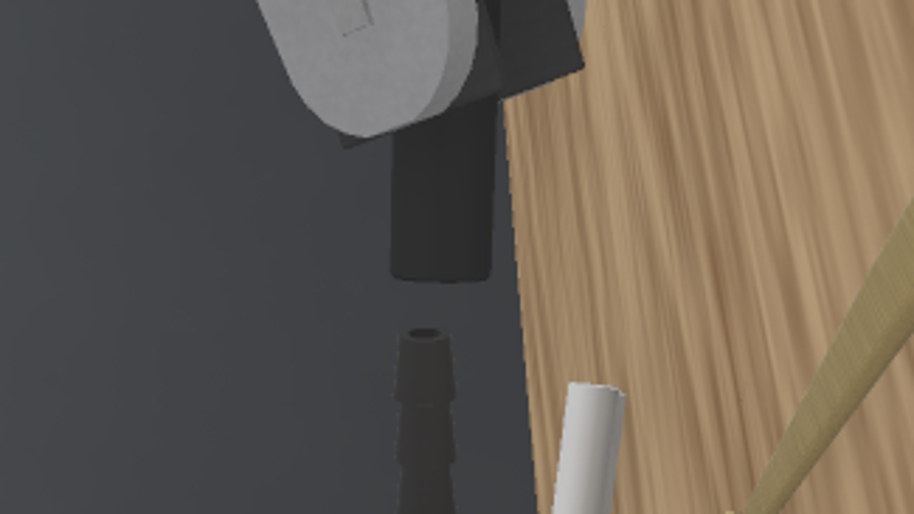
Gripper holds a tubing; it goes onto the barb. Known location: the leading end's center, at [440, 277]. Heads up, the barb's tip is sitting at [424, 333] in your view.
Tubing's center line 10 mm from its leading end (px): [443, 161]
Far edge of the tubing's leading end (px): [439, 272]
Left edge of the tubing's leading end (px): [389, 276]
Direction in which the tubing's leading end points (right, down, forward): [-0.01, 0.97, 0.25]
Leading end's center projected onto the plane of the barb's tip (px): [440, 325]
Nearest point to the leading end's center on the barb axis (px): [424, 284]

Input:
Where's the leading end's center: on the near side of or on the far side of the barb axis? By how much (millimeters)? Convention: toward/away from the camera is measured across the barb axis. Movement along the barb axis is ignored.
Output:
Far side, 2 mm

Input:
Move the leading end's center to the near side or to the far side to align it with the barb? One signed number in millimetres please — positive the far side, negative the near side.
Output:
-2

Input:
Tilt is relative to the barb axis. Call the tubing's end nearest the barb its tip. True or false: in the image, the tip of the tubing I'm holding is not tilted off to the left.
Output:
False

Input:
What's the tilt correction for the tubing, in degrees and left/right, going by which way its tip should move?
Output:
1.9° right

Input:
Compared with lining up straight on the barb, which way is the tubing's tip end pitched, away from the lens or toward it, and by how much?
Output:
Toward the lens, 10.0°

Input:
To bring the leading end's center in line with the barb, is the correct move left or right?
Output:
Left

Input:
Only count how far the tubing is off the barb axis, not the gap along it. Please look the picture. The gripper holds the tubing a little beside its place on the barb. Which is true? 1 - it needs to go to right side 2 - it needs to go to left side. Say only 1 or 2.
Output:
2
